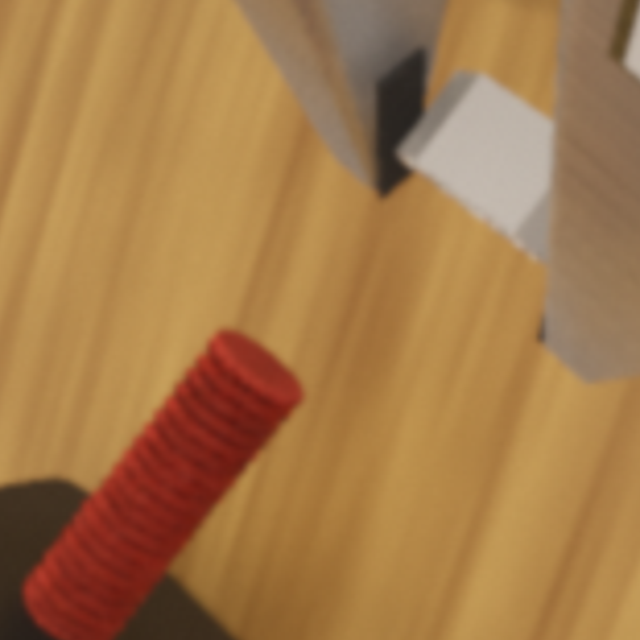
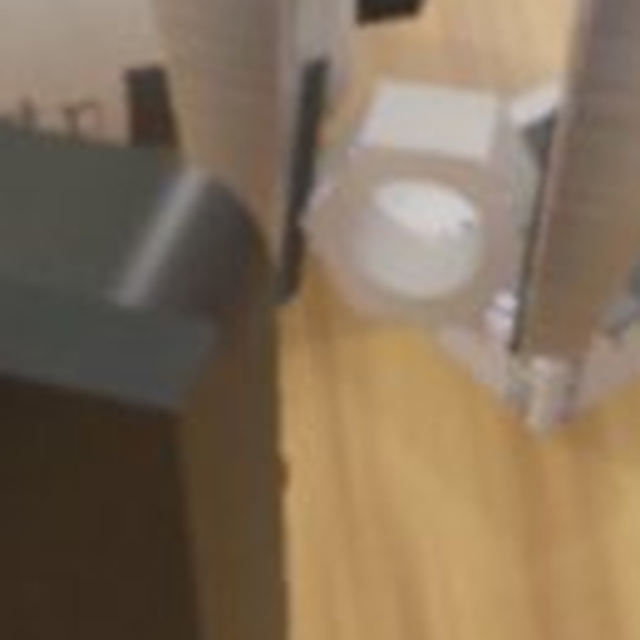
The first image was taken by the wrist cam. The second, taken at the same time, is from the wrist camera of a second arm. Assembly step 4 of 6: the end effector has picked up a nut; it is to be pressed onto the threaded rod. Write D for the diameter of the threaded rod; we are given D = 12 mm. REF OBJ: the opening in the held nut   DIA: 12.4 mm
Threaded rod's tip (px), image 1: [262, 362]
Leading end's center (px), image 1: [484, 218]
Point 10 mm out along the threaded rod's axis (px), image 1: [321, 288]
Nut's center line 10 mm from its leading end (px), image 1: [547, 134]
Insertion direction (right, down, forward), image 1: [-0.62, 0.70, 0.34]
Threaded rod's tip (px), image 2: [226, 456]
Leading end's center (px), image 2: [416, 239]
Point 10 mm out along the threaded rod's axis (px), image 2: [263, 374]
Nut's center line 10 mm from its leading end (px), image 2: [433, 179]
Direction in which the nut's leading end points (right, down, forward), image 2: [-0.17, 0.69, -0.70]
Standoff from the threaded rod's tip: 26.6 mm
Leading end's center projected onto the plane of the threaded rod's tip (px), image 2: [333, 449]
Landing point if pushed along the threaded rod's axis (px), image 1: [311, 425]
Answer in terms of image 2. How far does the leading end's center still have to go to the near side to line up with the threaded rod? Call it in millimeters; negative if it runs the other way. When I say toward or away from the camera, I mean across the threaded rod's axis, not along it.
-6.4
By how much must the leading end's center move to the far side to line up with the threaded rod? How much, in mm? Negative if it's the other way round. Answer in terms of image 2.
6.4
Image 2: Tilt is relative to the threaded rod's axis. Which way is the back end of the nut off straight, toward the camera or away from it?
Away from the camera, by 8°.
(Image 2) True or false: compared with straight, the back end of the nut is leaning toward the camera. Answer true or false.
false
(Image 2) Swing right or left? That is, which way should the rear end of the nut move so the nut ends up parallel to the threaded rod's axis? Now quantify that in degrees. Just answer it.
3° right
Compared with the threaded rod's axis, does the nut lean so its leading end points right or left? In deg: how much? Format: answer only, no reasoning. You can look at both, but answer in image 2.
3° right
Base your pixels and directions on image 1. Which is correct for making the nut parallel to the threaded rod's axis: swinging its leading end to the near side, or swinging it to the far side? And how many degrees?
8° to the far side
